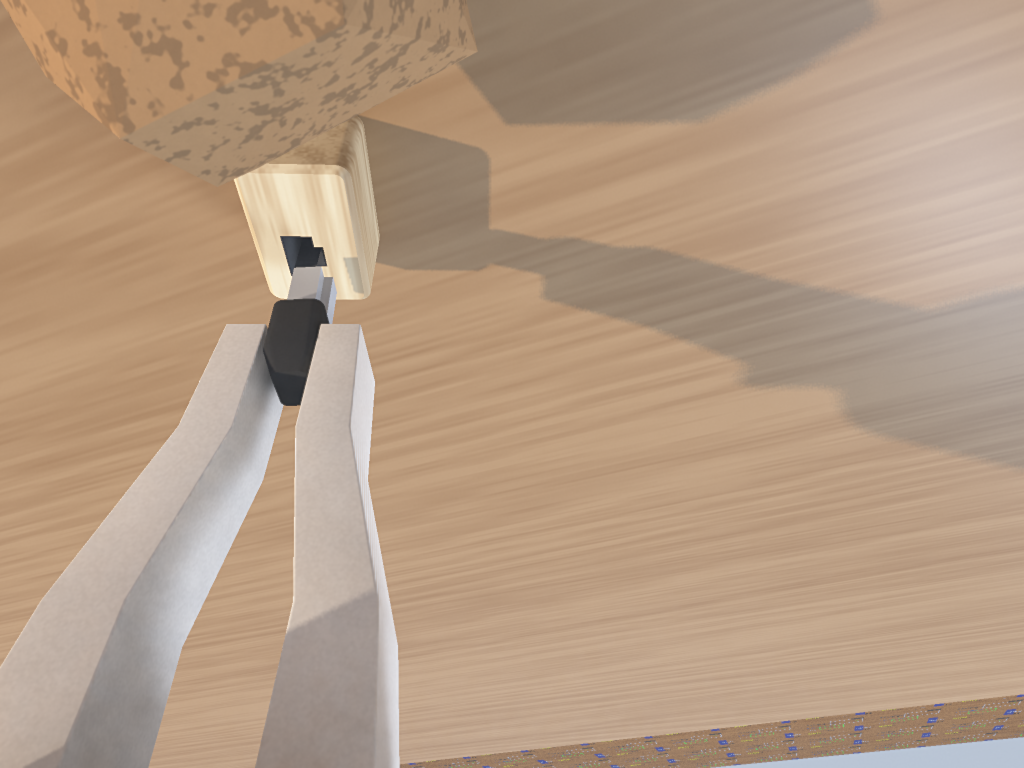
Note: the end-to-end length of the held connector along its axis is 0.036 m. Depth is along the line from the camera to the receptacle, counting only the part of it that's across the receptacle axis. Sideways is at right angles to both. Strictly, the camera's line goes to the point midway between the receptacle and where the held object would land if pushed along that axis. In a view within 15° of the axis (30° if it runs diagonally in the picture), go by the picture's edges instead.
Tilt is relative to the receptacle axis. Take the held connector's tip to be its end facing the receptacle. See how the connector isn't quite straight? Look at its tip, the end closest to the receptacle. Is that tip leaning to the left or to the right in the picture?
Left
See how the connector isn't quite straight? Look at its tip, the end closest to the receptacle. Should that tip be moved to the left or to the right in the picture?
Right
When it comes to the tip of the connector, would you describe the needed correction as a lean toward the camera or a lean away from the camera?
Toward
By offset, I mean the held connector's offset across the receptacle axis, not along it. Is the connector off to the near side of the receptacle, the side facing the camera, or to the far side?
far
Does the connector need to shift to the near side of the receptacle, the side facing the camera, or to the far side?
near
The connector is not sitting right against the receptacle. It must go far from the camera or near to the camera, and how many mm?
Near to the camera, by 1 mm.
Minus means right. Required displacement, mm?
5 mm
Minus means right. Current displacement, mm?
-5 mm
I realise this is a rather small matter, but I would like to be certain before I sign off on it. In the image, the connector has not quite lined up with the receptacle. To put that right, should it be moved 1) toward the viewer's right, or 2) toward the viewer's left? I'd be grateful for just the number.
2
